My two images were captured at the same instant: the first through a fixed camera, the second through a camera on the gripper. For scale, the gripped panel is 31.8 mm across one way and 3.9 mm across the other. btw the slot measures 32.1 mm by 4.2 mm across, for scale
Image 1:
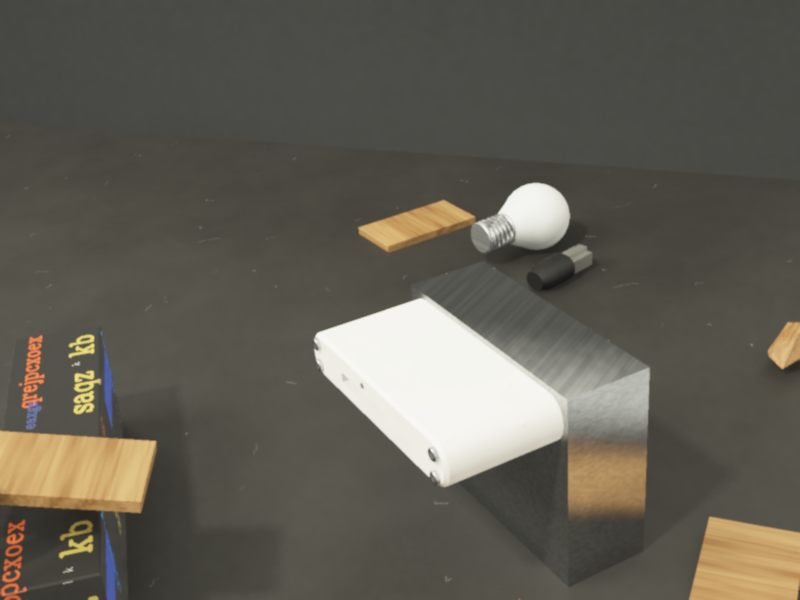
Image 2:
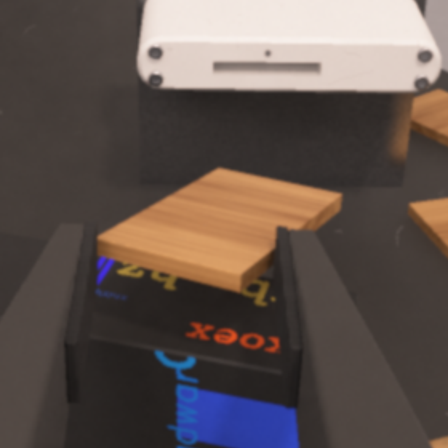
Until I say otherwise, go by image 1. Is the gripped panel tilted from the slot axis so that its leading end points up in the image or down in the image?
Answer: down

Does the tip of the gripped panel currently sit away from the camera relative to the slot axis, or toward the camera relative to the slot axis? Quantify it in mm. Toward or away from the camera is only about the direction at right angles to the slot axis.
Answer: away, 0.9 mm

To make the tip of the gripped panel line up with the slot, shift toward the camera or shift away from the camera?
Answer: toward

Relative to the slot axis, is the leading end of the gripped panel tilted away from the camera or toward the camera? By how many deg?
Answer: toward, 15.9°
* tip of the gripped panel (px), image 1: (149, 475)
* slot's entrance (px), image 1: (363, 398)
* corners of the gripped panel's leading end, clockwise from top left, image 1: (156, 441), (156, 451), (140, 512), (141, 501)
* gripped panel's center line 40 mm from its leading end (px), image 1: (13, 467)
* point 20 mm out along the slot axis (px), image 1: (308, 418)
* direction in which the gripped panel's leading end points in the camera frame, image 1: [0.99, 0.08, 0.10]
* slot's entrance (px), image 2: (267, 68)
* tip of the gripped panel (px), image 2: (278, 188)
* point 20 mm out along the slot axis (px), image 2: (270, 96)
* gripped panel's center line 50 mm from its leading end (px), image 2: (184, 251)
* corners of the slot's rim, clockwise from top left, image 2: (213, 61), (321, 62), (320, 75), (212, 74)
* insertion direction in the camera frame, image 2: [0.01, -0.54, 0.84]
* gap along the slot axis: 73.2 mm
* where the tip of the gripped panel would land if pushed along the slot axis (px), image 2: (263, 69)
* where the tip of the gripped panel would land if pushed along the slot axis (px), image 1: (362, 397)

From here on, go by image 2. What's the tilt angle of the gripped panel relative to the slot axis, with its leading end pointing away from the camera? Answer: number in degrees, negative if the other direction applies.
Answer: 16.3

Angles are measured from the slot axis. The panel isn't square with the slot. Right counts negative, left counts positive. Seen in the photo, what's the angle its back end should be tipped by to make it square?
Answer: -23.8°

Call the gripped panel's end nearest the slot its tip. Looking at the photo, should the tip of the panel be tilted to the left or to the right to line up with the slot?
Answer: To the left.
